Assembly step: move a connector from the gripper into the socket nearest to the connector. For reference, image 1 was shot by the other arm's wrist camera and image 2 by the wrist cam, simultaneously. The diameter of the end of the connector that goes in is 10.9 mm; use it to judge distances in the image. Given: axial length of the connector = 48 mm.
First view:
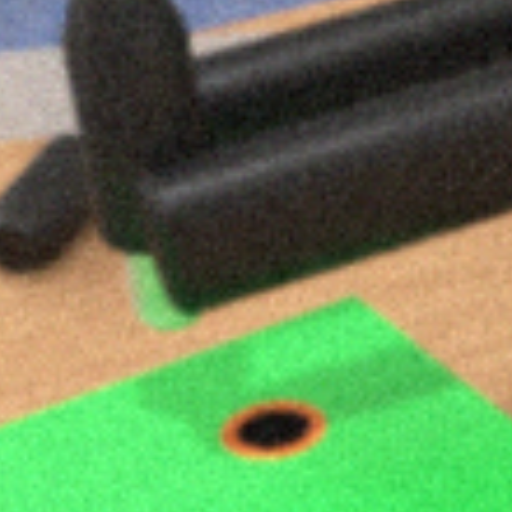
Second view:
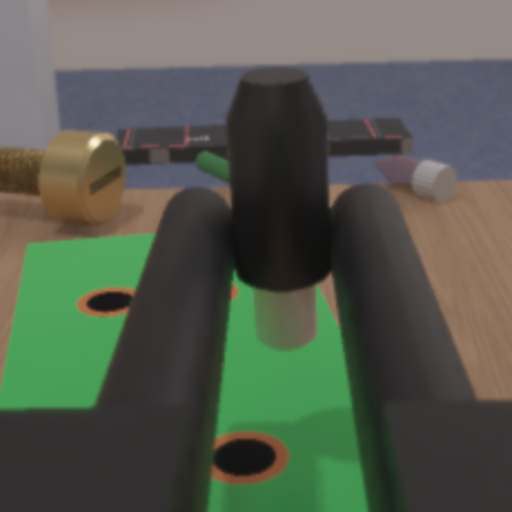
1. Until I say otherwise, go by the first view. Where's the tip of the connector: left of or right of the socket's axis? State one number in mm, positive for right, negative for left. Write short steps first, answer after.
Tip at [173, 316], socket at [273, 429]
Gap along the axis ≈ 17.4 mm
Pushed straight in, it lands at [195, 421]
Its miss has a component of 75.6 px left
Scale that way ≈ 6.84 px/mm
Offset = 75.6 / 6.84 = 11.1 mm
=> -11.1

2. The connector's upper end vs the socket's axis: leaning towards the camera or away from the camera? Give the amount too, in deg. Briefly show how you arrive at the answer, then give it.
Tip at [173, 316]
30 mm back along its center line: [139, 116]
If it were straight, that would be at [131, 116]
The difference has a component of 1.7 px towards the camera
At about 3.22 px/mm, that's 1.7 / 3.22 = 0.5 mm
Its upper end leans asin(0.5 / 30) = 1° that way, so its tip points away from the camera
=> 1° towards

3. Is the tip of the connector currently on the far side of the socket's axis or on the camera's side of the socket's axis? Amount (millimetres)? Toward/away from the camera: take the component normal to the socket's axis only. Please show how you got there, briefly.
The first view: tip at [173, 316], socket at [273, 429]
The second view: tip at [286, 340], socket at [244, 457]
Let g be the gap along the axis, d the offset away from the first view's camera, and s the offset to the right in the first view
s ≈ -11.0 mm
In the first view it looks 17.8 mm out along the axis: 0.85 g + 0.52 d + 0.01 s = 17.8
In the second view it looks 8.4 mm across the axis (right is positive): 0.97 d - 0.26 s = 8.4
Solving: g = 17.6 mm, d = 5.7 mm
=> 5.7 mm to the far side

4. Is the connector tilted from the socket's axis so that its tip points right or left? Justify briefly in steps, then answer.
Tip at [173, 316]
30 mm back along its center line: [139, 116]
If it were straight, that would be at [131, 116]
The difference has a component of 7.1 px right
At about 7.56 px/mm, that's 7.1 / 7.56 = 0.9 mm
Its upper end leans asin(0.9 / 30) = 2° that way, so its tip points left
=> Left
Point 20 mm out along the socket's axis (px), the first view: [251, 307]
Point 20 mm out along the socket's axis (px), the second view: [240, 355]
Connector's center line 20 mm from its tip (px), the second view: [282, 238]
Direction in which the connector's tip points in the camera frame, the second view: [0.05, 0.93, 0.36]
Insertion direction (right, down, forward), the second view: [0.03, 0.94, 0.33]
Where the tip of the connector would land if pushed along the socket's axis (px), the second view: [288, 425]

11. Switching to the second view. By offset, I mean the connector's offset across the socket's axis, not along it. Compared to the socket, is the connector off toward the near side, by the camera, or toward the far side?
Toward the far side, 9.4 mm.

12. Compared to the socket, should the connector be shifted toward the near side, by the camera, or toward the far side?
Toward the near side, 9.4 mm.
